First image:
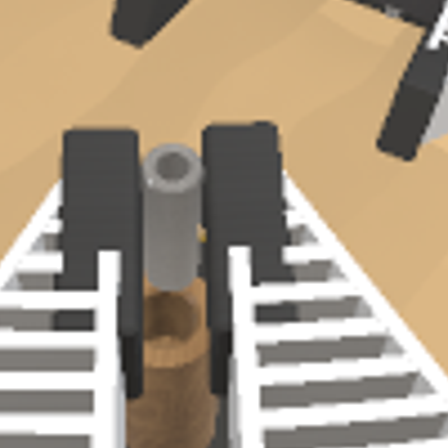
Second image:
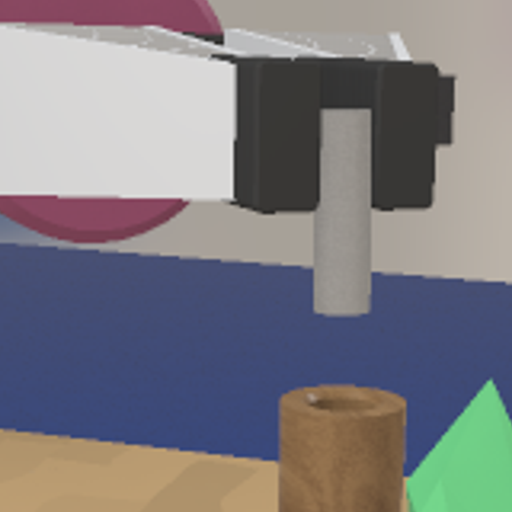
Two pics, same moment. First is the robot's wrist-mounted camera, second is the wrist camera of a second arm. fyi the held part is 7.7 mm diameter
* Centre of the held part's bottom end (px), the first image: [171, 268]
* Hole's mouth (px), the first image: [164, 316]
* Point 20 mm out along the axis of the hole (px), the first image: [161, 252]
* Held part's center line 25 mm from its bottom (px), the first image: [172, 174]
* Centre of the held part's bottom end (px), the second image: [341, 310]
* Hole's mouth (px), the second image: [343, 400]
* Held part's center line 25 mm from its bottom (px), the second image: [342, 122]
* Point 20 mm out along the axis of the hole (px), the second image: [347, 258]
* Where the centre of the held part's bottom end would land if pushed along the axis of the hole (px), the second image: [339, 403]
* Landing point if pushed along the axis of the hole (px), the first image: [172, 309]

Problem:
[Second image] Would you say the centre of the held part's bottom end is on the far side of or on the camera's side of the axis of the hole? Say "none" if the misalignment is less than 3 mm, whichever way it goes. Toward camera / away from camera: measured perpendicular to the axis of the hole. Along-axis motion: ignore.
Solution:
none

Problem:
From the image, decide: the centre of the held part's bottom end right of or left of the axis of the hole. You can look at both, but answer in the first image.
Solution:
Right

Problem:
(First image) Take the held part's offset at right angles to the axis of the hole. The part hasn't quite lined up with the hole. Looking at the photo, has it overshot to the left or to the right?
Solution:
It has overshot to the right.

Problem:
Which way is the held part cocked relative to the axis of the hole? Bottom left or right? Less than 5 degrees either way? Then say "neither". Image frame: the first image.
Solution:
neither
